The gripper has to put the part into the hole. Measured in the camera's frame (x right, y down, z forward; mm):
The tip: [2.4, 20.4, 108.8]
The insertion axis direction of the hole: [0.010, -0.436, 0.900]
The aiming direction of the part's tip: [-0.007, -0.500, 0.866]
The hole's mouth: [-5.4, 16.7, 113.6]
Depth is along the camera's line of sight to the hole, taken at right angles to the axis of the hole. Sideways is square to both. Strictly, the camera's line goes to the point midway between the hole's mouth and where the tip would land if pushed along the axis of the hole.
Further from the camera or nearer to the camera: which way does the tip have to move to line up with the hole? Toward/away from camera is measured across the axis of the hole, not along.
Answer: nearer
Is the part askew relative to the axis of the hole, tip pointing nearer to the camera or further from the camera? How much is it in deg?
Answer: nearer, 4.1°
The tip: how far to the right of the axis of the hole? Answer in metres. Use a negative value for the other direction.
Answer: 0.008
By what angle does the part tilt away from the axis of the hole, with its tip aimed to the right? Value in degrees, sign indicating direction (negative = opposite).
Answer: -1.1
